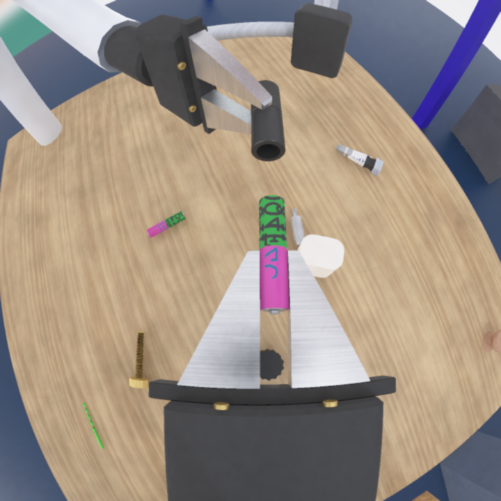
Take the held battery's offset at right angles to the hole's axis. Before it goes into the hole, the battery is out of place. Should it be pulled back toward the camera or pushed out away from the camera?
Pushed out
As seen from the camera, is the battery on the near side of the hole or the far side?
near
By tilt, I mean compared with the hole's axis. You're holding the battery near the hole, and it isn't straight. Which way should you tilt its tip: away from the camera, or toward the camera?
toward
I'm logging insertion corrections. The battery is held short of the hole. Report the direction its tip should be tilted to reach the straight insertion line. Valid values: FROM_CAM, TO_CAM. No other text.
TO_CAM
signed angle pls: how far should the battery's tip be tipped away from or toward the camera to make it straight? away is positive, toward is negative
-2°
